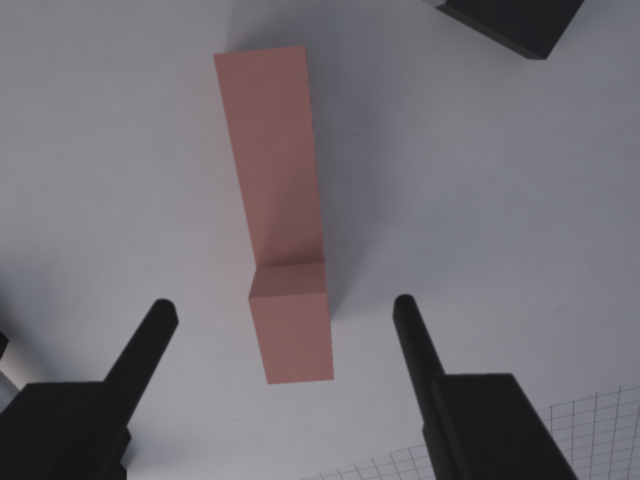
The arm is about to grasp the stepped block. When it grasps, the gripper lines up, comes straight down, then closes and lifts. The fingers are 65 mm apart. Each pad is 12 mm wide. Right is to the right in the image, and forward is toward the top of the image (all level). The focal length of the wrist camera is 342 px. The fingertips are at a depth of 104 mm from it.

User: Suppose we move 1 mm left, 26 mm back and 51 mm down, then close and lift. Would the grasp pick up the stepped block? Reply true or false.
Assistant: true
